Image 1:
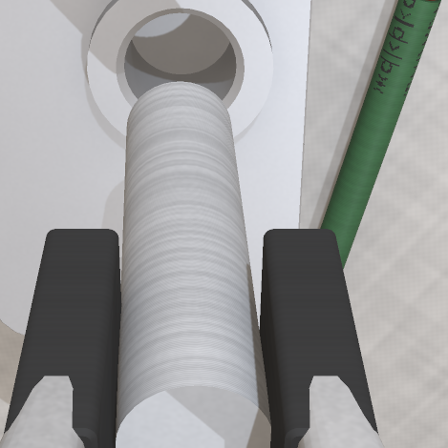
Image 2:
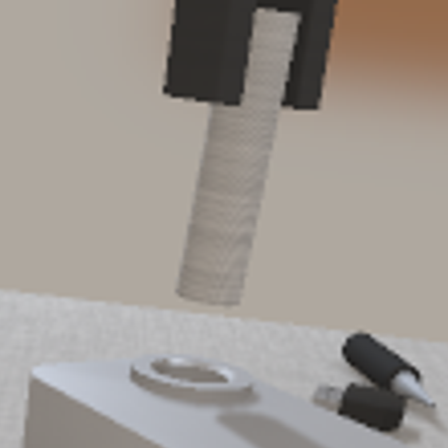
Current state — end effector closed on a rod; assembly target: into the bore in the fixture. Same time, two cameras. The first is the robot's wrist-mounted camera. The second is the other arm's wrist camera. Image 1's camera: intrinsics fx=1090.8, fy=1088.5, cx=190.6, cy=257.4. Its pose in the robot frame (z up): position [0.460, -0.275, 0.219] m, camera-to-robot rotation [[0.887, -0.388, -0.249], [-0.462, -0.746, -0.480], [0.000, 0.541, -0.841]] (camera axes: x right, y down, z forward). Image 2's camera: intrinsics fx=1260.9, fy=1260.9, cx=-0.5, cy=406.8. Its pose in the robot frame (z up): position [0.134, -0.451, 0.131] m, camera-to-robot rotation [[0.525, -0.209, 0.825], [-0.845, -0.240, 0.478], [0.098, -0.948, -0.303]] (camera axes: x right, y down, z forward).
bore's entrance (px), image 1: (180, 69)
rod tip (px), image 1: (179, 129)
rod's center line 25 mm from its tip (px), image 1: (183, 216)
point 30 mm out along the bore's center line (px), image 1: (178, 152)
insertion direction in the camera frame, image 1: [0.00, -0.54, 0.84]
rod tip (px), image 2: (207, 297)
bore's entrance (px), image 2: (192, 370)
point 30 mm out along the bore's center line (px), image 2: (210, 254)
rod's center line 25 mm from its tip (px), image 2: (227, 197)
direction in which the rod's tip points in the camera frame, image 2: [-0.14, 0.94, 0.31]
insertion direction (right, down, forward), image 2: [-0.10, 0.95, 0.30]
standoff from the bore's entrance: 1.94 cm
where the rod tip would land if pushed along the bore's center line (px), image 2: (196, 372)
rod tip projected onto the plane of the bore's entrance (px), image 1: (180, 78)
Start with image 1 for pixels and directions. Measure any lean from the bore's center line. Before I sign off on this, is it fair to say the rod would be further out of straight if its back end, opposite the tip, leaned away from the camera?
Yes
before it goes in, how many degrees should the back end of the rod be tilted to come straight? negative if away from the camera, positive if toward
+1.7°
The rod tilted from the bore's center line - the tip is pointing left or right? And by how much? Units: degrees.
1.9° left
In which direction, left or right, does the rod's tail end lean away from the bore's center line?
right
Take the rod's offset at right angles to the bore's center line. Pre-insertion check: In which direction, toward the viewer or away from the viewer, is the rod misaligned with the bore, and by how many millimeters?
Away from the viewer, 1.6 mm
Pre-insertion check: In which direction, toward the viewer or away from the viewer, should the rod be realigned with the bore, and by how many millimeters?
Toward the viewer, 1.6 mm
